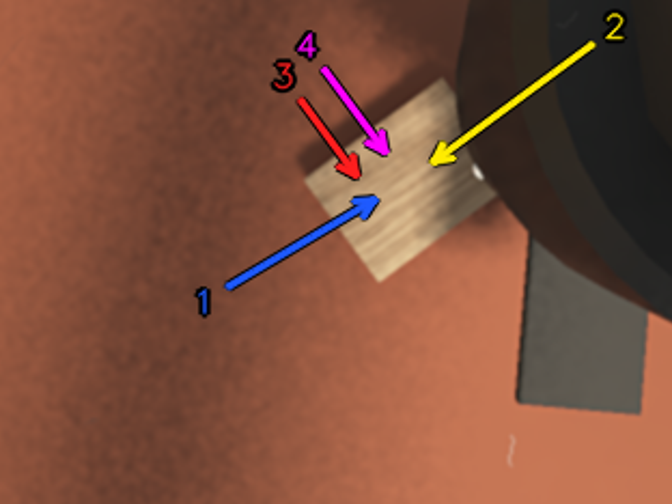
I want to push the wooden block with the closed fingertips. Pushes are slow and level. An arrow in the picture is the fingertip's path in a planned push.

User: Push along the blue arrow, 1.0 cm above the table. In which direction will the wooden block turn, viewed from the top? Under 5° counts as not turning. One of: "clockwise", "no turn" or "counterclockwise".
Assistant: no turn

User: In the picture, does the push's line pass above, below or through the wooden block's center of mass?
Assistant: Through it

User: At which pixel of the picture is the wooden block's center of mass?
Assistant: [408, 178]

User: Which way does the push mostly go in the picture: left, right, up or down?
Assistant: right
